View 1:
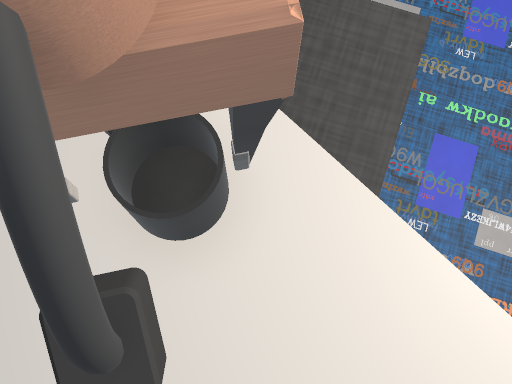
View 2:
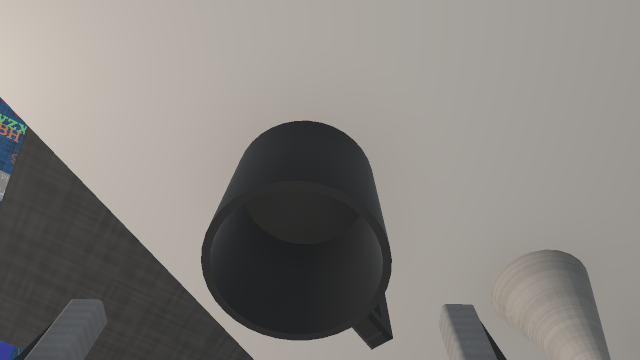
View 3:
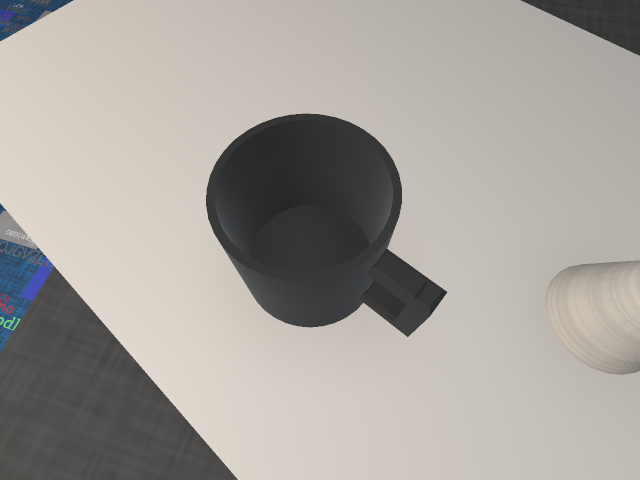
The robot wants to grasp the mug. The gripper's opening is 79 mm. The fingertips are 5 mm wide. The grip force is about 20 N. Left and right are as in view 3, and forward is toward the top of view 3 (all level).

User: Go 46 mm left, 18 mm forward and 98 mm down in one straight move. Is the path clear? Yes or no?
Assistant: Yes
